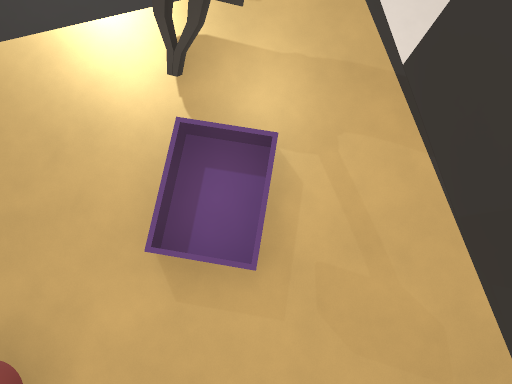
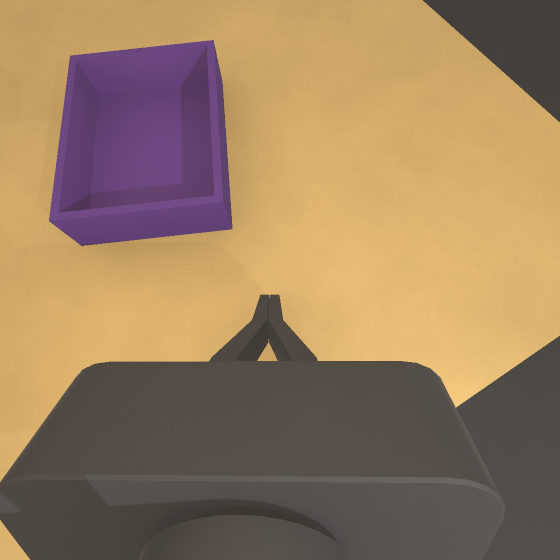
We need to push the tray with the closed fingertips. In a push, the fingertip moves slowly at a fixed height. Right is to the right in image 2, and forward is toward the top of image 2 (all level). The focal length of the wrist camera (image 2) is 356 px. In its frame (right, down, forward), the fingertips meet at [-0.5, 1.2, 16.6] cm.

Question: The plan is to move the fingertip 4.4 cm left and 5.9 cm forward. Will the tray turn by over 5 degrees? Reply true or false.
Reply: false

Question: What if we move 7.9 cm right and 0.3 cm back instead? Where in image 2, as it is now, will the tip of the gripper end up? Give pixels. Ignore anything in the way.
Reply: [443, 311]

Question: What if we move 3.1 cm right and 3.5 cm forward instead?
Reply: [332, 238]
